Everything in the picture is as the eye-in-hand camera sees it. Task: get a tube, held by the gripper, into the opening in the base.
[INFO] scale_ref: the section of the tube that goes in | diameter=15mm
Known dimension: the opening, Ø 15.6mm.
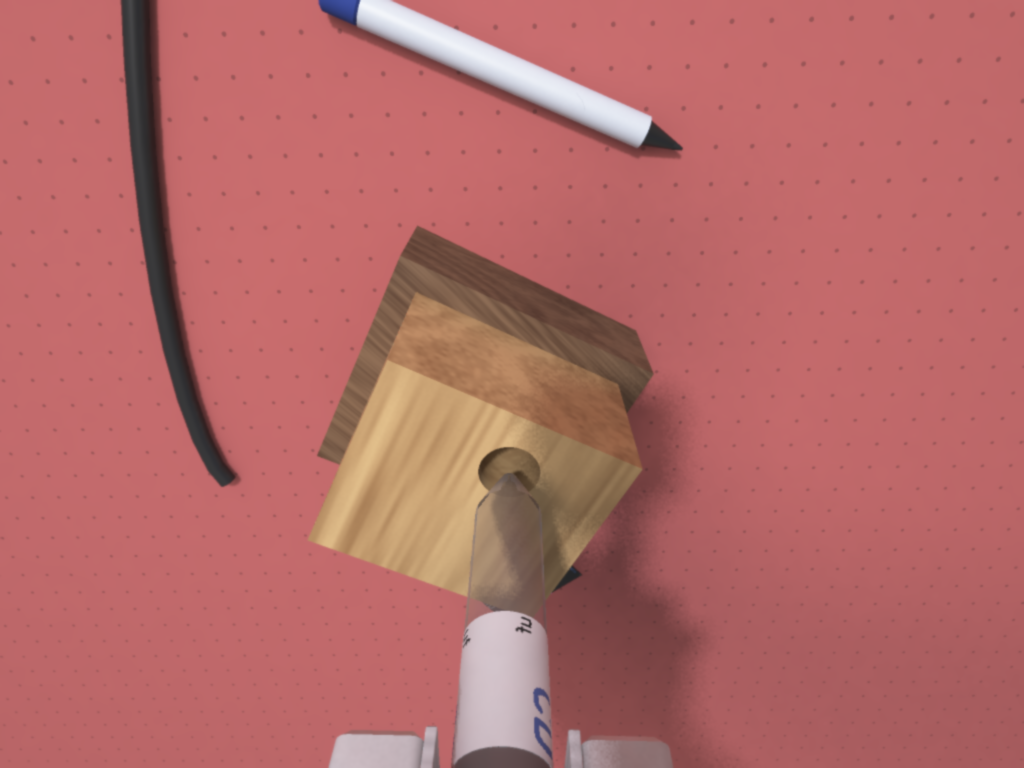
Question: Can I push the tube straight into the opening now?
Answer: Yes. It's lined up and straight, so slide it straight in.
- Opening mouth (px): x=509, y=472
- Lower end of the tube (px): x=509, y=479
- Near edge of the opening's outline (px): x=509, y=446
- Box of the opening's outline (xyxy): [478, 446, 540, 497]
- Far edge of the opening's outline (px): x=508, y=497
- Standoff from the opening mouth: 0.003 m
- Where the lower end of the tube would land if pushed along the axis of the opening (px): x=509, y=472
